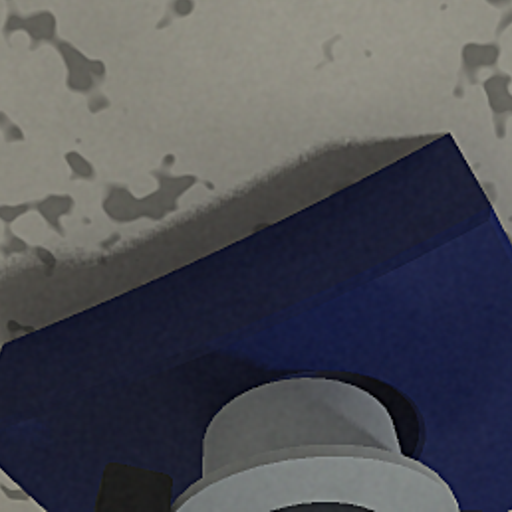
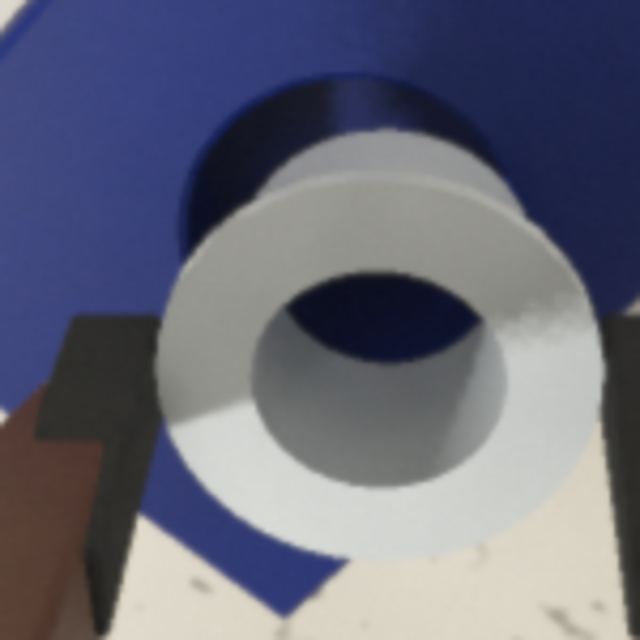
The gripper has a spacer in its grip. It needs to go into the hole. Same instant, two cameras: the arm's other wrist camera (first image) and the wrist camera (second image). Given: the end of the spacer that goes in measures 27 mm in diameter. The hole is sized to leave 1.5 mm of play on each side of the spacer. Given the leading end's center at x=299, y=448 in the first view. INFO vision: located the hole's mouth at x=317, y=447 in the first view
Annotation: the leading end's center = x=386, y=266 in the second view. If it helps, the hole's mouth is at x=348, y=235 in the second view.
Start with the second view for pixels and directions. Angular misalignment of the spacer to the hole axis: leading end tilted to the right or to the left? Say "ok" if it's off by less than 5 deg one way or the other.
ok
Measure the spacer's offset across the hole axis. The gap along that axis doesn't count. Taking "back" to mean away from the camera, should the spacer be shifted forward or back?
forward
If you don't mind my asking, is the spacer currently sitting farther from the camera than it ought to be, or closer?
farther
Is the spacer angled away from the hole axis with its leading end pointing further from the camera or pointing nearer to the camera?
nearer
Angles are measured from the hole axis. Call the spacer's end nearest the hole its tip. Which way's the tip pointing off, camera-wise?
Toward the camera.
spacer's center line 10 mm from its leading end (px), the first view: x=305, y=498
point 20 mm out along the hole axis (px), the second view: x=342, y=334
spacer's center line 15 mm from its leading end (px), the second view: x=380, y=351
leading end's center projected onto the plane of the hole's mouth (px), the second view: x=386, y=253
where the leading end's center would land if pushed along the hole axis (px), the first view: x=299, y=434
